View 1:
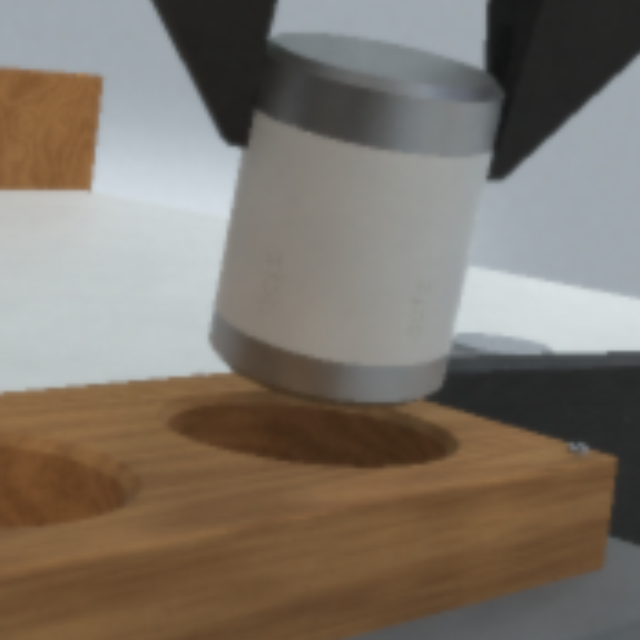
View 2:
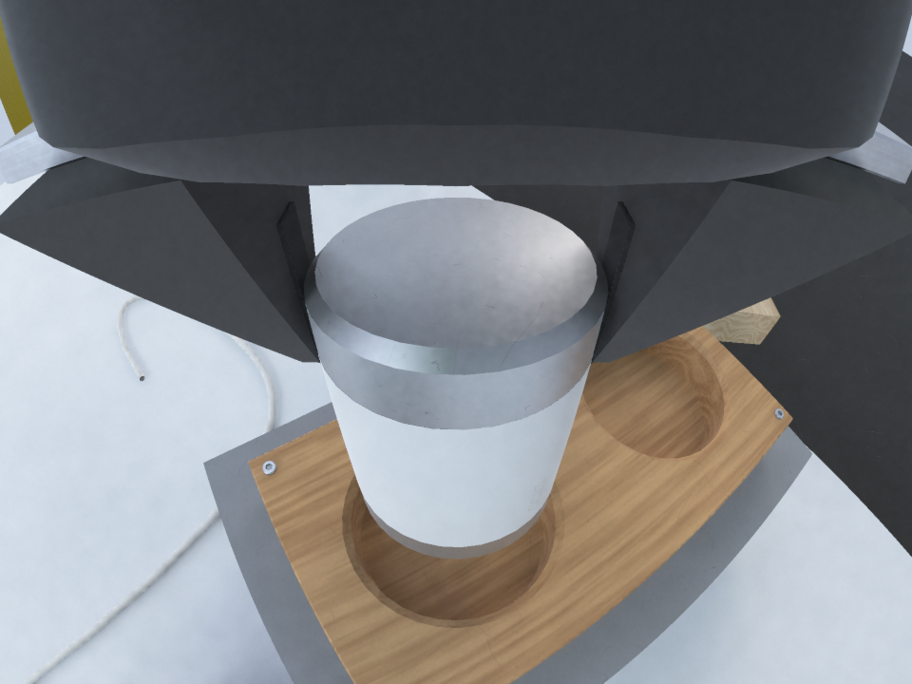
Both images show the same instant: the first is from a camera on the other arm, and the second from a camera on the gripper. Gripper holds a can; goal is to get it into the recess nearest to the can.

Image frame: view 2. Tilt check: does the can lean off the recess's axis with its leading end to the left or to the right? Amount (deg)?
3° right
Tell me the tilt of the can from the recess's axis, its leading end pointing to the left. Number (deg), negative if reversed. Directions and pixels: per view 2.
-3
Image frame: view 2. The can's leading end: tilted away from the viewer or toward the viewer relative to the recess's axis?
Toward
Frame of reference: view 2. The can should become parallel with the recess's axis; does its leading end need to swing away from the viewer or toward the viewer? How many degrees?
9° away
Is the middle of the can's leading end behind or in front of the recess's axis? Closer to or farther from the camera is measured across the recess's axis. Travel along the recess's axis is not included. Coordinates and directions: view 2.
Behind
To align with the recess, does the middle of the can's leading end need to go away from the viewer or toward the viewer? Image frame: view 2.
Toward
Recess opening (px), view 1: (308, 426)
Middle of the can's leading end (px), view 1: (324, 365)
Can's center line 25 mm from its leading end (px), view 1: (350, 235)
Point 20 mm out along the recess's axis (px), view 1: (321, 321)
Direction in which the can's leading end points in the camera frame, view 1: [-0.19, 0.96, 0.21]
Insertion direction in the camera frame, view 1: [-0.12, 0.99, 0.06]
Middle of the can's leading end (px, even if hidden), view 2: (456, 474)
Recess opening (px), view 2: (454, 516)
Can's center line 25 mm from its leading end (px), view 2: (456, 405)
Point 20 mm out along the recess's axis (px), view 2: (456, 490)
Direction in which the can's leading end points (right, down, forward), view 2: [0.00, 0.75, 0.67]
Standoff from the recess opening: 13 mm
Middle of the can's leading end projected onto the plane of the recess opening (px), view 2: (454, 492)
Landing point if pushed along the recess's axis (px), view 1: (316, 434)
